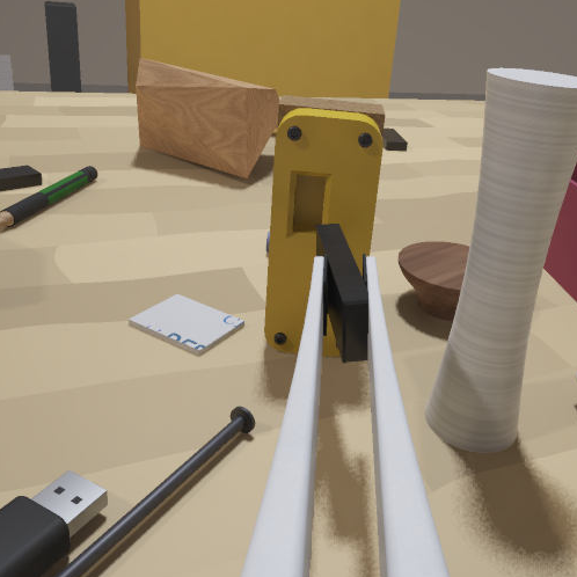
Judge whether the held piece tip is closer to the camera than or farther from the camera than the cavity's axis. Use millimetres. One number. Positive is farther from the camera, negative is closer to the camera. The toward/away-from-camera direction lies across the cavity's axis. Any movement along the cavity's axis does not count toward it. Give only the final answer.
9.0
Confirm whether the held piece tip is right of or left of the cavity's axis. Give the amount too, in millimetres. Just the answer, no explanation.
Right, 6.8 mm
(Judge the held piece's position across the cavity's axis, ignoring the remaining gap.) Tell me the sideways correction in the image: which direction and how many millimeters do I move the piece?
Left, 6.8 mm
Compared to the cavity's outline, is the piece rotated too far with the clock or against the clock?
against
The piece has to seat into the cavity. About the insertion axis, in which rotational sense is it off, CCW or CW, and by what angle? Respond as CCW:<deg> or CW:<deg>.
CCW:6
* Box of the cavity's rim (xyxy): [291, 176, 325, 236]
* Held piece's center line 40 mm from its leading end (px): (352, 318)
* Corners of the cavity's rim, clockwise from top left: (296, 176), (325, 178), (320, 236), (291, 233)
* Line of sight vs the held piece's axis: 26°
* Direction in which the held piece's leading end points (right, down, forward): [-0.17, -0.39, 0.90]
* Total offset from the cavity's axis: 11.3 mm
